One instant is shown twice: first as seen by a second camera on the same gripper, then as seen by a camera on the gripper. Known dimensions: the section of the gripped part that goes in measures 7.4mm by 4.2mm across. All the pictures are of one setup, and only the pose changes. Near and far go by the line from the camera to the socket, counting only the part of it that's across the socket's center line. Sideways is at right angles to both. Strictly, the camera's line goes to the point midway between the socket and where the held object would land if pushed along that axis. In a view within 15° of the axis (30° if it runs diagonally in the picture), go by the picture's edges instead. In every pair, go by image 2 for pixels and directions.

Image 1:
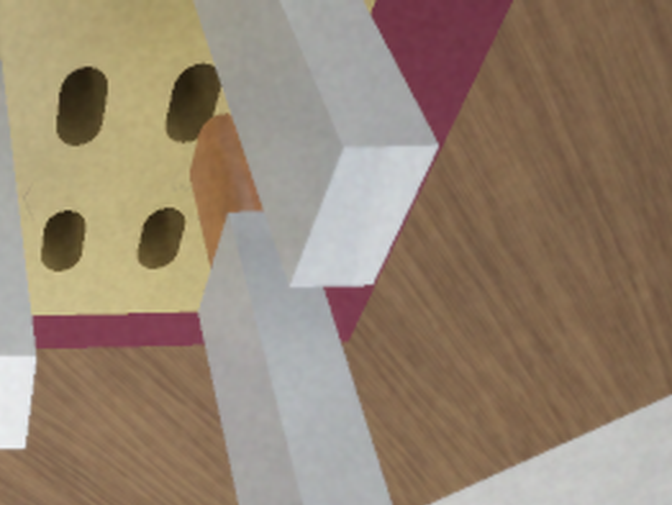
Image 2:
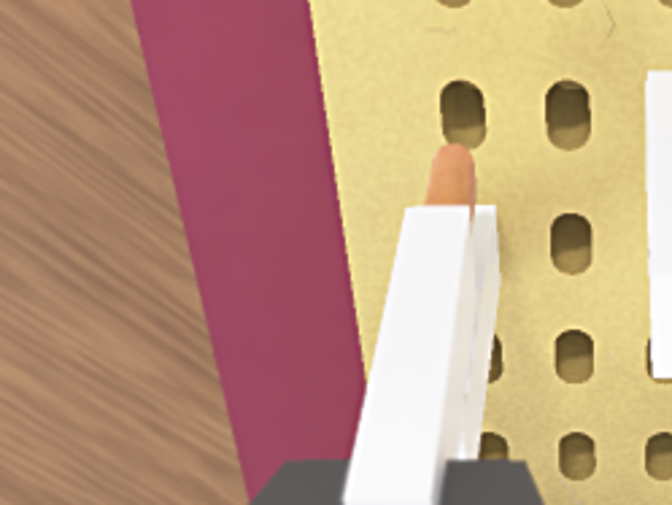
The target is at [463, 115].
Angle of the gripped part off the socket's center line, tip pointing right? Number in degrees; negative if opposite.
-1.1
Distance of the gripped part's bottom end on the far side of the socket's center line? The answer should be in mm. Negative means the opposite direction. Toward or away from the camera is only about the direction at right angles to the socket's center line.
1.6
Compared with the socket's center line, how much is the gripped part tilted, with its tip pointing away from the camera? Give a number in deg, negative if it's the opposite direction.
1.0
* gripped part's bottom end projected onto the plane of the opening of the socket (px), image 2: [464, 130]

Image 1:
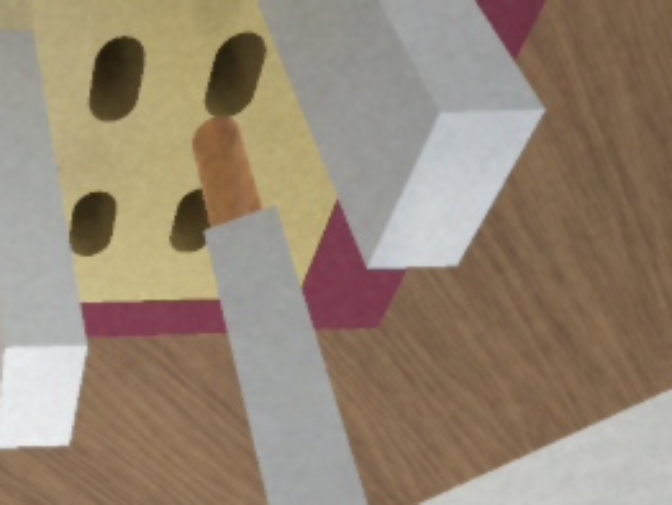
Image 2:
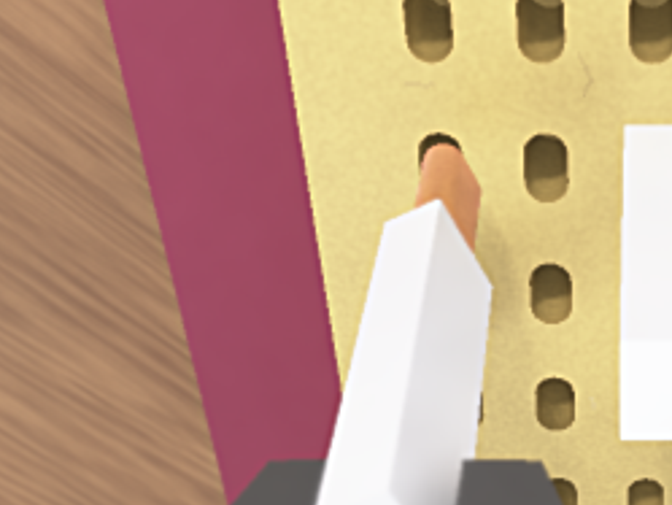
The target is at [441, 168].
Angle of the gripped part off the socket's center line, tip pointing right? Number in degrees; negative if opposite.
-1.7
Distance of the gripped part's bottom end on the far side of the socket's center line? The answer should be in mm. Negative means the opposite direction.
-3.3
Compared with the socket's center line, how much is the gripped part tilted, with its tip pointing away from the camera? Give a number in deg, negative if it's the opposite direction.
0.5
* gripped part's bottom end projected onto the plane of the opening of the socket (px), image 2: [460, 143]

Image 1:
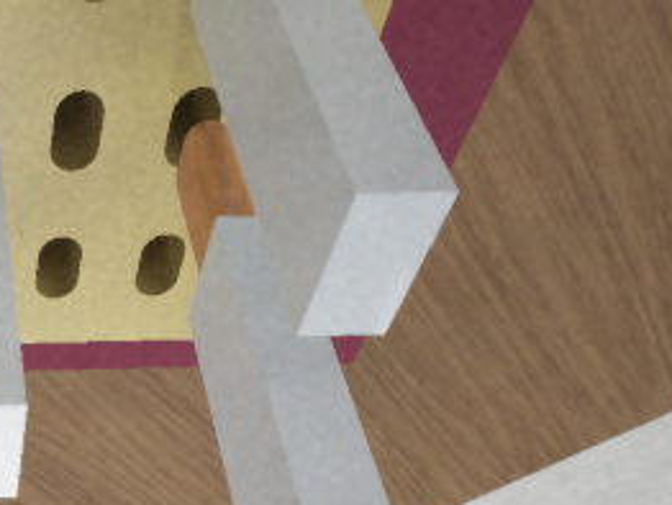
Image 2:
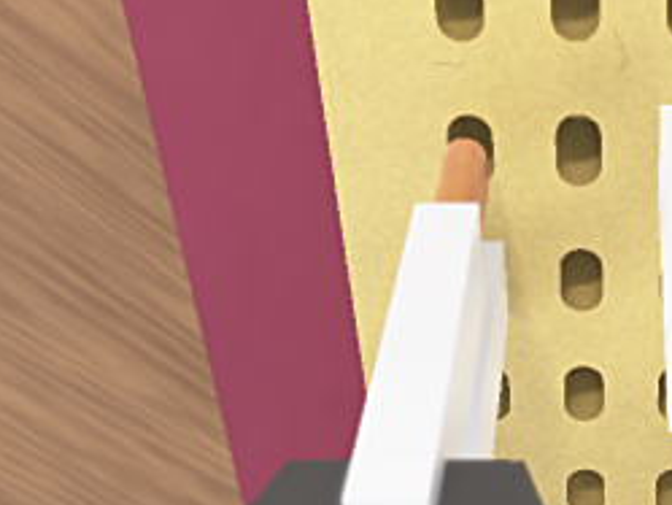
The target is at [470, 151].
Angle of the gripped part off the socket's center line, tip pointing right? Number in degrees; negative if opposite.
0.0
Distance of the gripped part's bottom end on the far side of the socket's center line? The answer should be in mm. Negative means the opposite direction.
0.0
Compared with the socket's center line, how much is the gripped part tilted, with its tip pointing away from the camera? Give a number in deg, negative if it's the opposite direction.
0.0
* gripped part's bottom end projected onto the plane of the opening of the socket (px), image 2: [470, 151]

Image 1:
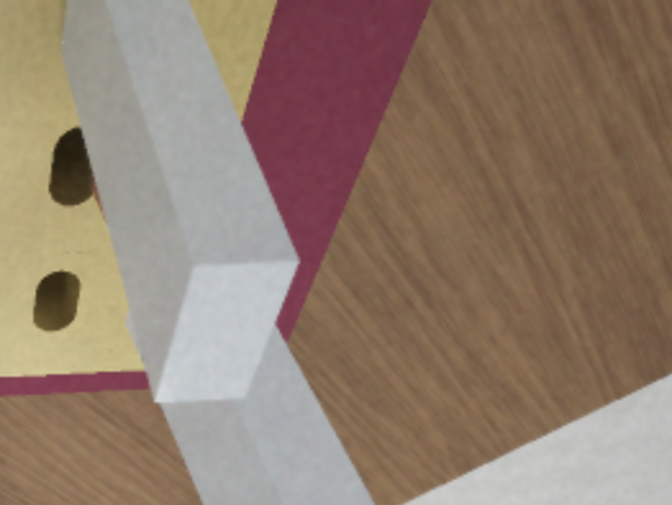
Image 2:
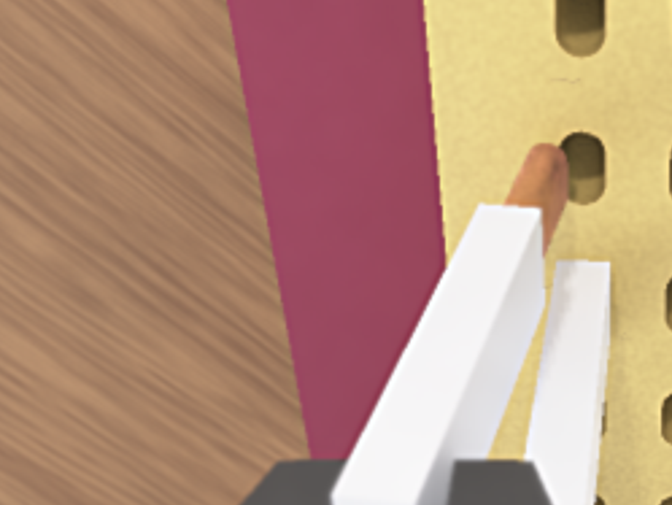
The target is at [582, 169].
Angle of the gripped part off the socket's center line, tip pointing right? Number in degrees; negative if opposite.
6.4
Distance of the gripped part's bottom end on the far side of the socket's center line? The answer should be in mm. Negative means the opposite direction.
1.2
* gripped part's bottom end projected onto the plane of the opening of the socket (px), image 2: [548, 174]

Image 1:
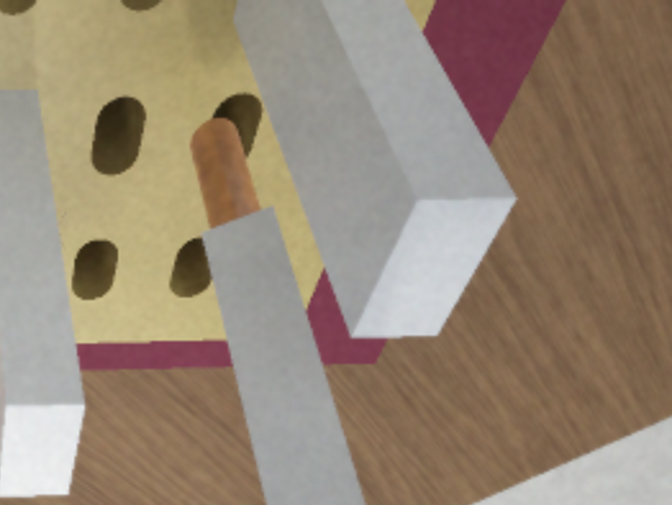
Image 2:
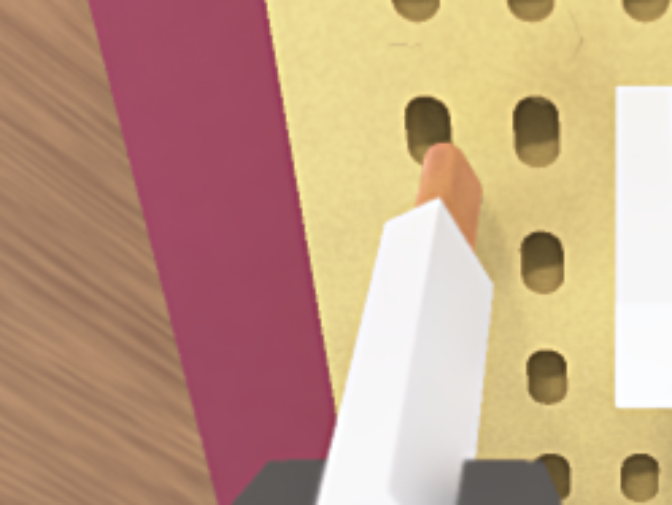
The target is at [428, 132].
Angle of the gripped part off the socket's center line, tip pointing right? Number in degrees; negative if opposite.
-0.9
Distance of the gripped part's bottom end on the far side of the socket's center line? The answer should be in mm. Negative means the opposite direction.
0.8
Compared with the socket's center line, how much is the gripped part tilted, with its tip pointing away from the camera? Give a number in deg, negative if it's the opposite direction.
0.7
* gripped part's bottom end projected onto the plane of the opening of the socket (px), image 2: [459, 148]

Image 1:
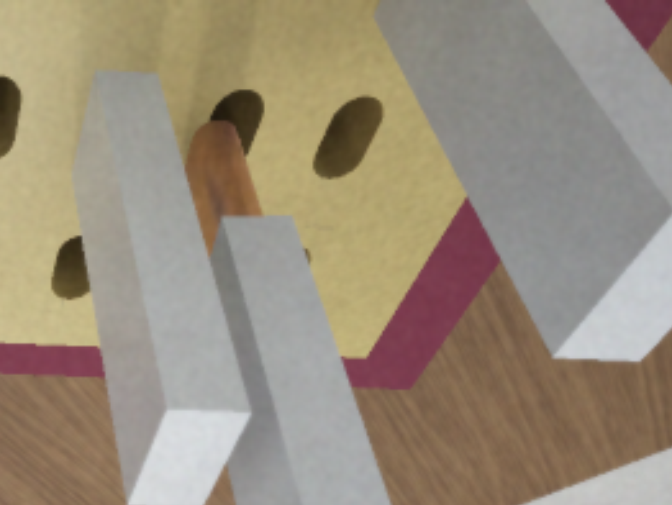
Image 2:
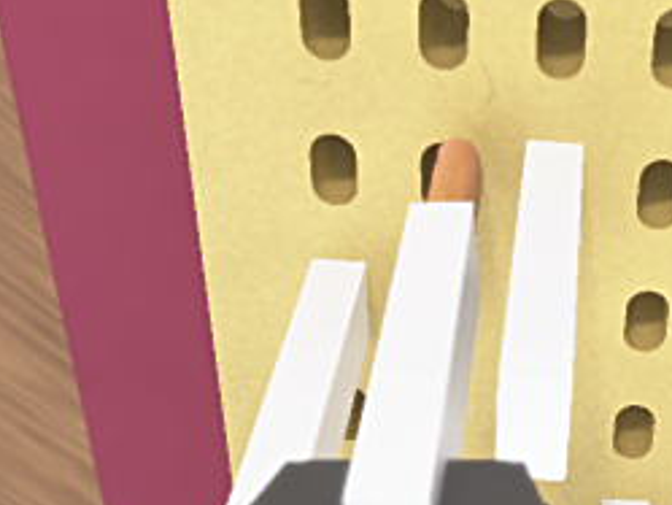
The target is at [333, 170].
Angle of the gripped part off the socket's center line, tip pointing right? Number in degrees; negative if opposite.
-0.7
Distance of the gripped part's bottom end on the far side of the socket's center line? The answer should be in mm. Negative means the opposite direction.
-5.0
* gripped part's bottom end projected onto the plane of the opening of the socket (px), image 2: [461, 165]
